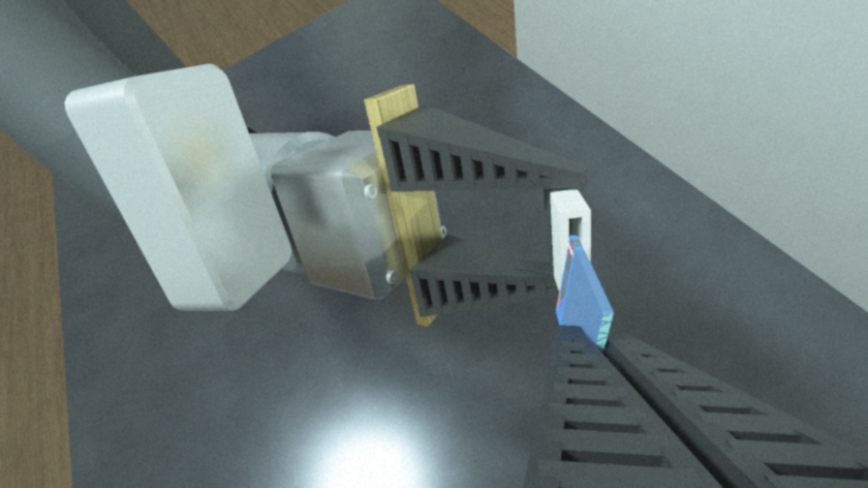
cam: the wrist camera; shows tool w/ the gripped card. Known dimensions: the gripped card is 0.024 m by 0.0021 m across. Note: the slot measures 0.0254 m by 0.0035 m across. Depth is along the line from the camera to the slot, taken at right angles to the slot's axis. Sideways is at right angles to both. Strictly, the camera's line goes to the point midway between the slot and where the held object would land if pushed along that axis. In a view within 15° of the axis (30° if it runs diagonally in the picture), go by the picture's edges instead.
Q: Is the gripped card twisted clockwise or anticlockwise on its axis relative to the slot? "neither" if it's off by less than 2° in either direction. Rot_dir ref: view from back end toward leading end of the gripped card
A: clockwise

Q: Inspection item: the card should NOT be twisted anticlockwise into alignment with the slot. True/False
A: False

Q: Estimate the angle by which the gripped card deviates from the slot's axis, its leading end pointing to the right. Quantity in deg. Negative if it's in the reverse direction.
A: 1

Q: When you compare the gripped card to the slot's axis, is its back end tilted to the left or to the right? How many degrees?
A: left, 1°

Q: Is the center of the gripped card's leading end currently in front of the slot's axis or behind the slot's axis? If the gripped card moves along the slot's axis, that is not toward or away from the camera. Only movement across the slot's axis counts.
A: behind

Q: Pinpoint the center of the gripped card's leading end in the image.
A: (566, 274)

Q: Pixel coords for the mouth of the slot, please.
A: (576, 259)

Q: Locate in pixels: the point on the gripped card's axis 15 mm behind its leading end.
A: (578, 309)

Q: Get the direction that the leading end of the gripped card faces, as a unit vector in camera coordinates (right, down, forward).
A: [0.08, -0.48, 0.88]

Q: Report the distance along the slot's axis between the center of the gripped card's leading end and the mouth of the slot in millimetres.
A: 3.8 mm

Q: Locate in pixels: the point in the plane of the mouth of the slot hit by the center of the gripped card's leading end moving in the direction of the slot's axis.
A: (563, 267)
